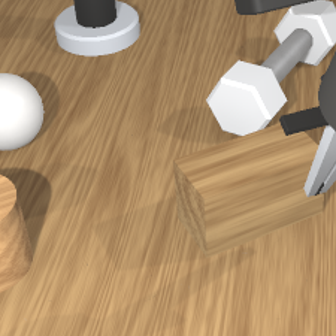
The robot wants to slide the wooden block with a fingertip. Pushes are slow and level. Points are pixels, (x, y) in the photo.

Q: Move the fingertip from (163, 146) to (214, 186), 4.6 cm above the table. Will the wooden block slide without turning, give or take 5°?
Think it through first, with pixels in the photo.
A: In the photo, it goes mostly right.
The center of mass is at (250, 187). Projected to the push's height, it's at (250, 169).
The push's line passes below the center of mass.
Pushing right, below the center of mass, turns it counterclockwise.
Answer: No
